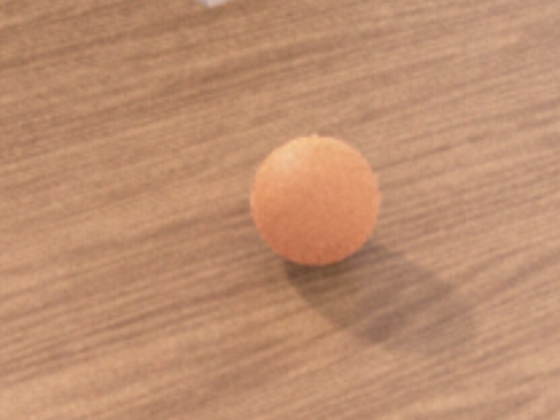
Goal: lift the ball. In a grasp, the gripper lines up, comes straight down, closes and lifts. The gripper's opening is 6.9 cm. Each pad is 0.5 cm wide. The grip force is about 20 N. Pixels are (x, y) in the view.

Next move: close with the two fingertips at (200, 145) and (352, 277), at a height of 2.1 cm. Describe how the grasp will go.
A finger catches its edge, and pushes it aside.
